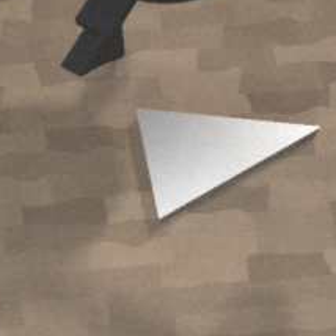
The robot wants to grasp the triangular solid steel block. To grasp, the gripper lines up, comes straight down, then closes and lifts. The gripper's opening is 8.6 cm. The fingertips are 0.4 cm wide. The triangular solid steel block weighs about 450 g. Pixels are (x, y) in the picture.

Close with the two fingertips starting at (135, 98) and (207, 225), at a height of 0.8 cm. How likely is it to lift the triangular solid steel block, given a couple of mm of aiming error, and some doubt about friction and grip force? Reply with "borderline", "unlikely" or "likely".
borderline
